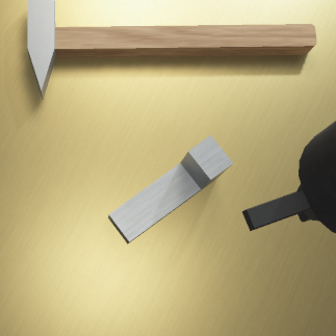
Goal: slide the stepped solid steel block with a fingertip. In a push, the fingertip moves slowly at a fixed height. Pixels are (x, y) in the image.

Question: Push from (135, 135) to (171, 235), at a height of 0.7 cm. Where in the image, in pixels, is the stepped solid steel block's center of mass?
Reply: (177, 185)

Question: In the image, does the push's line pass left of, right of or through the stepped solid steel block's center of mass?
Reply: Left of it

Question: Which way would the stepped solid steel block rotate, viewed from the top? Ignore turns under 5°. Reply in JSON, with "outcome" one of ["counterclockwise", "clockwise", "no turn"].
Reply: {"outcome": "counterclockwise"}
